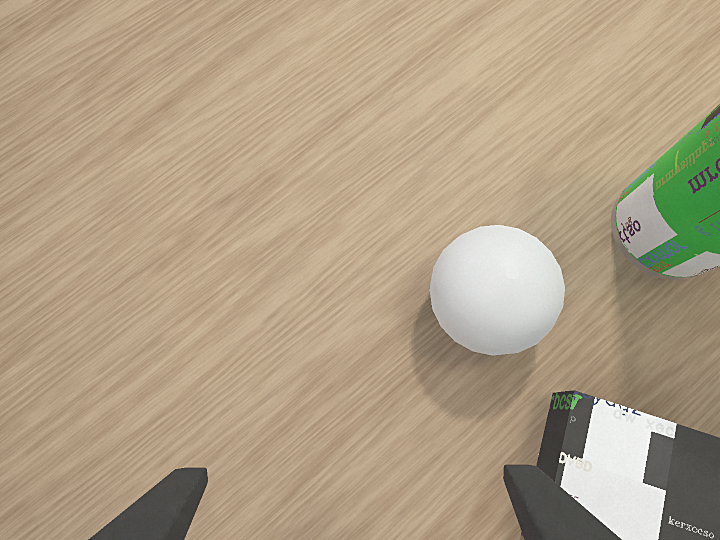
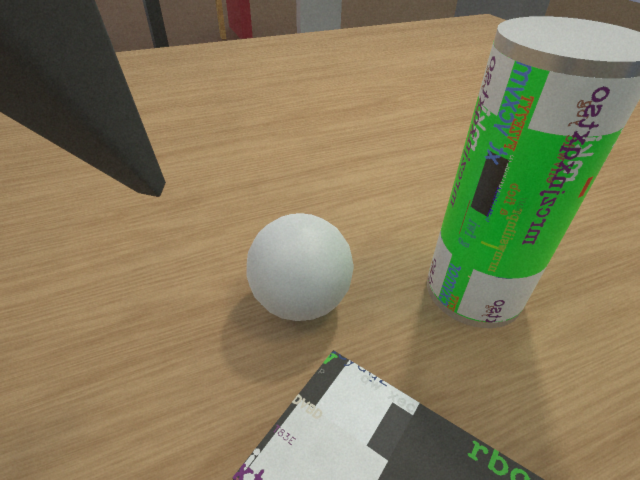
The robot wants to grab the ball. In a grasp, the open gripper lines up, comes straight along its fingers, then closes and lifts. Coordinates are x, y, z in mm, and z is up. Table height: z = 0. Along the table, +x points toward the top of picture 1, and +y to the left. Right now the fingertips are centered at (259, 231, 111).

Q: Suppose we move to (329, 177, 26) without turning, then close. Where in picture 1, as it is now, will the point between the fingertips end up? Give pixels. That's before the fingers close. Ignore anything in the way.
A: (492, 273)

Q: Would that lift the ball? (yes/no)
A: yes
